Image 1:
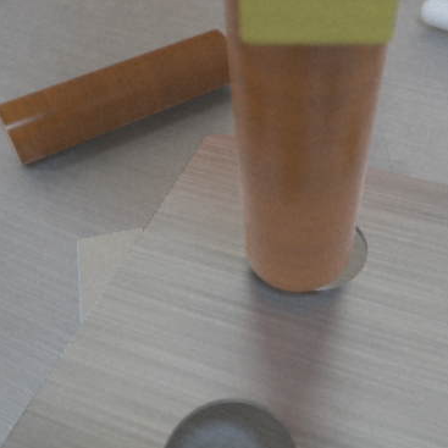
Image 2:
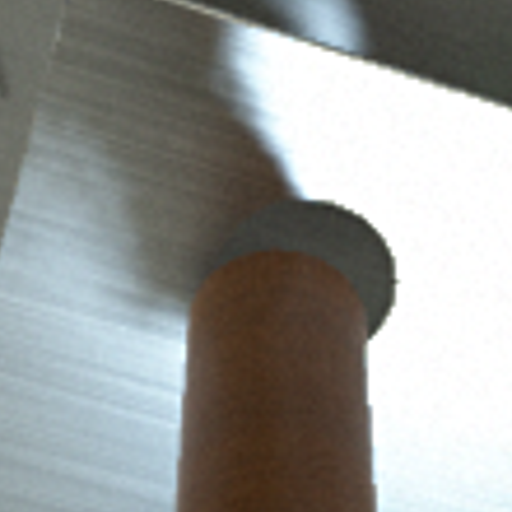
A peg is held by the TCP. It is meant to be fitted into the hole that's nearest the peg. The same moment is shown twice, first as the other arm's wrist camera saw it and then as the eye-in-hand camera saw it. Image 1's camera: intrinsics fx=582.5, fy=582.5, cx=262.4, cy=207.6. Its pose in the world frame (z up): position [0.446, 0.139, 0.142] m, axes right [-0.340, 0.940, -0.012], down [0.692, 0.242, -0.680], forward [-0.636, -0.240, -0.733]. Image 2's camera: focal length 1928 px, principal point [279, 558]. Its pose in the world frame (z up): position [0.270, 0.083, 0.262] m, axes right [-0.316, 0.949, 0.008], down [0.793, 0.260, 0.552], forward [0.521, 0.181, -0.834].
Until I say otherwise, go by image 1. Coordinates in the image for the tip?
[298, 244]
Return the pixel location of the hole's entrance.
[314, 246]
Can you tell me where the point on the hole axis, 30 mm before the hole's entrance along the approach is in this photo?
[323, 141]
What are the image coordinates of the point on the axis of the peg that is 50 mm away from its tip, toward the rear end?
[306, 48]
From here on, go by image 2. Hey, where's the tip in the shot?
[276, 327]
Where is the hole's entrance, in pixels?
[306, 284]
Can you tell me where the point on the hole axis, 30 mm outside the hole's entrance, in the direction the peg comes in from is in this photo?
[312, 399]
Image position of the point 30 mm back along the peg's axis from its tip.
[276, 473]
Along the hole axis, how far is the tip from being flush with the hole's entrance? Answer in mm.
5.0 mm
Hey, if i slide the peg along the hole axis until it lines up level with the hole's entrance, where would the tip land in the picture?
[276, 309]
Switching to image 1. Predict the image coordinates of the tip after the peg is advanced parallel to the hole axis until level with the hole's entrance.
[297, 259]
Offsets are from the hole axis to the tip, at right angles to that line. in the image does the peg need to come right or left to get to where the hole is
right
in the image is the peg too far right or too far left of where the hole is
too far left
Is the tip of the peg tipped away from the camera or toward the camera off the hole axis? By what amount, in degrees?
Away, 6°
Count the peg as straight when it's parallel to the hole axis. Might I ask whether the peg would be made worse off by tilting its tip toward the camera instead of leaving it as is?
No
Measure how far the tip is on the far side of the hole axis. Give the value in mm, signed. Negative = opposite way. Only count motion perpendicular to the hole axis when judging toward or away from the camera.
-3.8
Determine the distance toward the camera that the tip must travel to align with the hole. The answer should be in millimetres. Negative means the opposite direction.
-3.8
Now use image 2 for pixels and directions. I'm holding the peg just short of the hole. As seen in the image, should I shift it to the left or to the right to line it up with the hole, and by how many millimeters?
To the right, 3.9 mm
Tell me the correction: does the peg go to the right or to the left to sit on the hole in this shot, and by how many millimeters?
To the right, 3.9 millimeters
